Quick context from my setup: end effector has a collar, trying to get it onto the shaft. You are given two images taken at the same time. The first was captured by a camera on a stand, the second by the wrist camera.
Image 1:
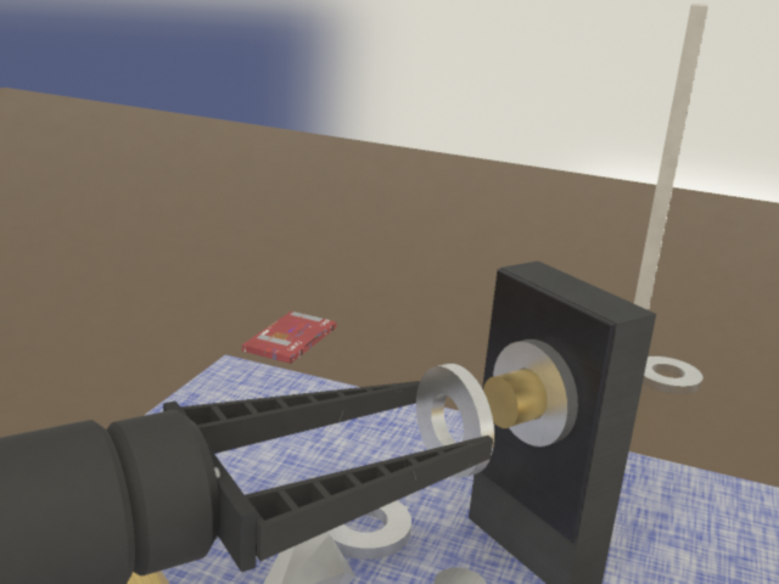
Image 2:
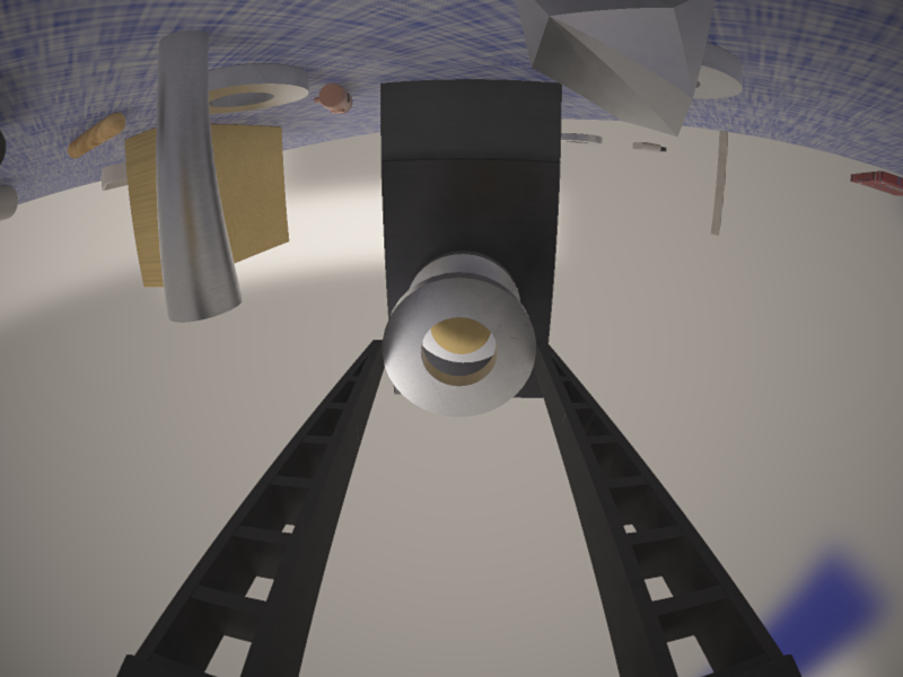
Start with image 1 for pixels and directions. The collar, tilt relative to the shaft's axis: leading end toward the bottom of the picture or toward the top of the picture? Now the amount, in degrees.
2° down

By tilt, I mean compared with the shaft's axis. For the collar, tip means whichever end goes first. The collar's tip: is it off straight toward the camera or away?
Toward, by 3°.

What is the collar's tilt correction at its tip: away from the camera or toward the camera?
The tip needs 3° away from the camera.

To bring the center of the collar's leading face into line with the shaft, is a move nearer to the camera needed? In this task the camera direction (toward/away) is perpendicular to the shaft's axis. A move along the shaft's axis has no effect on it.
Yes

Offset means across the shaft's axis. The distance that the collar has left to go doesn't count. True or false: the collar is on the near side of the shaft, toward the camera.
False
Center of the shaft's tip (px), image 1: (500, 402)
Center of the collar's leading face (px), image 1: (459, 418)
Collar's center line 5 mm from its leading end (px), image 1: (450, 421)
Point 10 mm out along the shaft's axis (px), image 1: (483, 407)
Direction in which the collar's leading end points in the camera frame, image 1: [0.85, -0.13, 0.51]
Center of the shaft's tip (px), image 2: (460, 326)
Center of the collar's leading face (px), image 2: (459, 343)
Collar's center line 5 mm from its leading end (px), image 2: (459, 350)
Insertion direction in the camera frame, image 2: [0.06, -0.42, 0.91]
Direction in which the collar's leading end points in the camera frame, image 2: [0.00, -0.42, 0.91]
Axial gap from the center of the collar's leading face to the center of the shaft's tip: 23.2 mm
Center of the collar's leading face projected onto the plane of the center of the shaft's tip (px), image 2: (462, 319)
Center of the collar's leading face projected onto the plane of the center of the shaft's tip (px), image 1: (498, 407)
